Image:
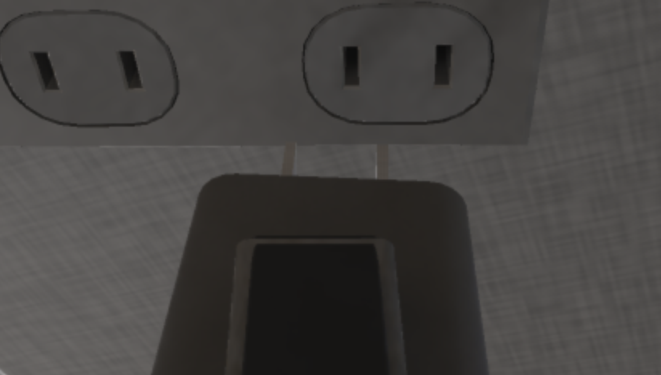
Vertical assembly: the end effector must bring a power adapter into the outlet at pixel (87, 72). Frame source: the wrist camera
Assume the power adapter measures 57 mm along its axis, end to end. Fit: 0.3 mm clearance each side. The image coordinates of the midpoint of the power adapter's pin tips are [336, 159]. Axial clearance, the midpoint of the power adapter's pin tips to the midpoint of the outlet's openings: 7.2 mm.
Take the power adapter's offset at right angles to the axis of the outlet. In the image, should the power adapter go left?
Yes
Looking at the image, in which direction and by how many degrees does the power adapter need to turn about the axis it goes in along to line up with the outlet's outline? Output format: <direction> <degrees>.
counterclockwise 3
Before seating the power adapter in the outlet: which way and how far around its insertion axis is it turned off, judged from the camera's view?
clockwise 3°
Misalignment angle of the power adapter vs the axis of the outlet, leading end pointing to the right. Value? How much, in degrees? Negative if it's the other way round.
1
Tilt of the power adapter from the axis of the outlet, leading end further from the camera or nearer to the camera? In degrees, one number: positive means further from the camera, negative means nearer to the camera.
4
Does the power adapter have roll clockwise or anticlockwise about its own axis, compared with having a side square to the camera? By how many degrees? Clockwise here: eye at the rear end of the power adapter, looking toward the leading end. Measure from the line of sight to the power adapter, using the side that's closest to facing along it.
2° anticlockwise
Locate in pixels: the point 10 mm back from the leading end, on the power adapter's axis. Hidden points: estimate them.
[333, 206]
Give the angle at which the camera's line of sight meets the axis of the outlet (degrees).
42
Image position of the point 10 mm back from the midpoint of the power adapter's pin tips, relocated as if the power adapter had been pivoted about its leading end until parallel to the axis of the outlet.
[333, 211]
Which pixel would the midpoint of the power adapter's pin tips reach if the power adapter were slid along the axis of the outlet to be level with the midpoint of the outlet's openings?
[338, 126]
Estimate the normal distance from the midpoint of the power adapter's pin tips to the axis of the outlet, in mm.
37.4
